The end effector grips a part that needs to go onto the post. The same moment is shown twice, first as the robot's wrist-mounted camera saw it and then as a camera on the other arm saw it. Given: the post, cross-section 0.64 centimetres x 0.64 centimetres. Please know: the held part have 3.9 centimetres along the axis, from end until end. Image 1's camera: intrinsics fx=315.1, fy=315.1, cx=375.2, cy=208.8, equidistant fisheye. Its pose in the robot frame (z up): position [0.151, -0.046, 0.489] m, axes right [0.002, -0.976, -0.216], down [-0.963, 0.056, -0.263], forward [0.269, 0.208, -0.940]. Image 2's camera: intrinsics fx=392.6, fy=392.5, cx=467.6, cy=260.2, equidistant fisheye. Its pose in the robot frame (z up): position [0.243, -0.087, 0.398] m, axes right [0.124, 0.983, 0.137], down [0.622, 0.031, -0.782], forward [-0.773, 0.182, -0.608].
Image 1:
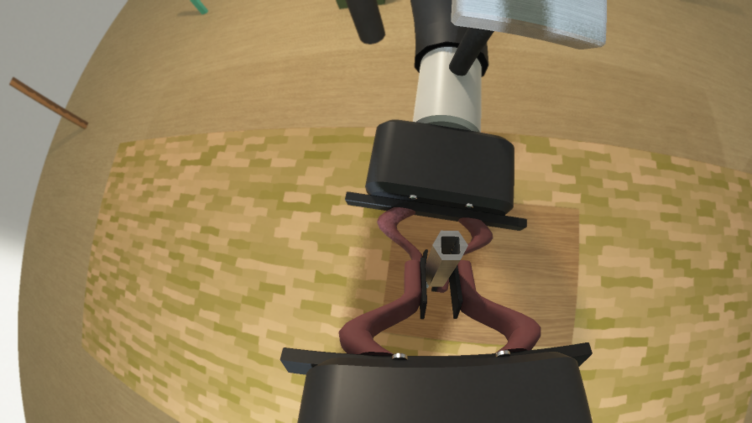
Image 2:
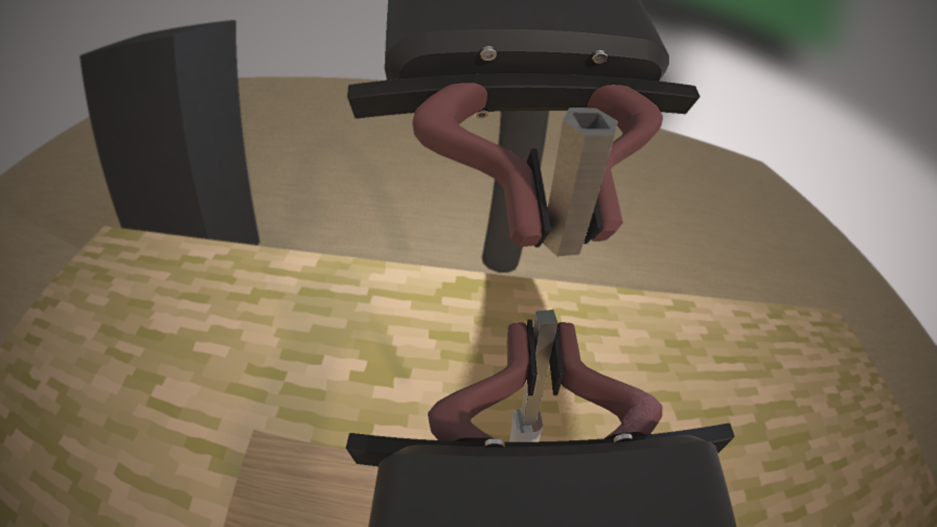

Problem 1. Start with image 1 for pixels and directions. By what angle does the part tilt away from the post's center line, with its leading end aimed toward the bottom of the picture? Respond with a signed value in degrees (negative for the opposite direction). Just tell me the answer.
+13
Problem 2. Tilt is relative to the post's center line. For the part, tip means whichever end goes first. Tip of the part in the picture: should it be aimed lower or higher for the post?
higher
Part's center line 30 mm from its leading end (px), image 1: (446,253)
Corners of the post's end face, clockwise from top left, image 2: (535,311), (553,309), (558,323), (539,324)
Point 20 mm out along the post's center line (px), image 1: (436,276)
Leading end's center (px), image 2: (563,240)
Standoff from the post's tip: 30.4 mm
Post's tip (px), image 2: (546,316)
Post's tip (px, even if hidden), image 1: (431,277)
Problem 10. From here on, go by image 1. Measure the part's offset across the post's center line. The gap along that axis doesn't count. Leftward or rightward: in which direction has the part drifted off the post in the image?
Leftward
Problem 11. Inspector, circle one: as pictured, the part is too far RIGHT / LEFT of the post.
Left
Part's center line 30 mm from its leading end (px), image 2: (584,153)
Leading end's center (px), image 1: (435,275)
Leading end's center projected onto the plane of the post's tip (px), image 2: (551,317)
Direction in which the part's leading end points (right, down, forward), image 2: [0.01, 0.63, 0.78]
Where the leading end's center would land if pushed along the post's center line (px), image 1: (428,277)
